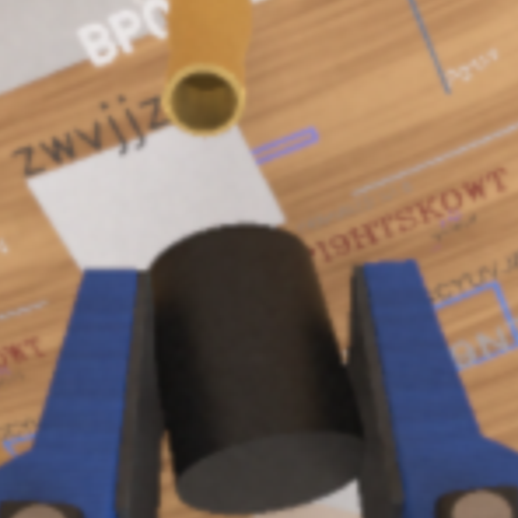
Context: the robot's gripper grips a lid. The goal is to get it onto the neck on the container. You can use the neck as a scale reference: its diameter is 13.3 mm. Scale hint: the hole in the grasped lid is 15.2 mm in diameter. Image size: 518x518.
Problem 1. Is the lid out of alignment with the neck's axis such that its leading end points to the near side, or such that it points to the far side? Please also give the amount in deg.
near side, 17 deg

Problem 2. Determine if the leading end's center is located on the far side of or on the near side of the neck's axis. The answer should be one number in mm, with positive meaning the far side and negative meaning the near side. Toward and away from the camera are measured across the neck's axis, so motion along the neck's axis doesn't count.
-1

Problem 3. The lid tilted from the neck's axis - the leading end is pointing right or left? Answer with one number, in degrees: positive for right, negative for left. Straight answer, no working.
-10

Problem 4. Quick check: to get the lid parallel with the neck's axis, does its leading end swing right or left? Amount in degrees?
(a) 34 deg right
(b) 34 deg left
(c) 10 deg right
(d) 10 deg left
c

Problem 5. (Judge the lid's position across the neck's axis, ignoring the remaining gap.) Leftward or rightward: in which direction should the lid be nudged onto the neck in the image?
Leftward

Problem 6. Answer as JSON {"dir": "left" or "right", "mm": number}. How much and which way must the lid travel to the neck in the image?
{"dir": "left", "mm": 4}

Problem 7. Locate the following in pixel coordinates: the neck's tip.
(203, 102)

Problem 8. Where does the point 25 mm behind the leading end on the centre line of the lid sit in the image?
(272, 466)

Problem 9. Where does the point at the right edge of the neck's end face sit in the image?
(245, 103)

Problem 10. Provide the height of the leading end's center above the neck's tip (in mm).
48 mm

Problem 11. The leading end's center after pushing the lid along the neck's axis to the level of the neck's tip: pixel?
(229, 96)

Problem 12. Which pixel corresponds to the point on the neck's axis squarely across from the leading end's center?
(193, 281)
